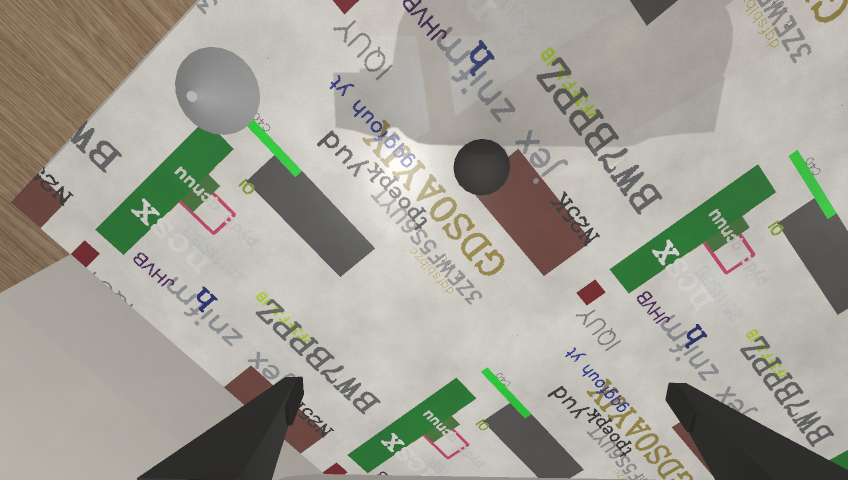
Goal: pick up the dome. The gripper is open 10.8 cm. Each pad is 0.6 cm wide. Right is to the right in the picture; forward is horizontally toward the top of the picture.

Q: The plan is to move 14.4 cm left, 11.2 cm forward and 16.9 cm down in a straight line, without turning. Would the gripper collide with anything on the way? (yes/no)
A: no
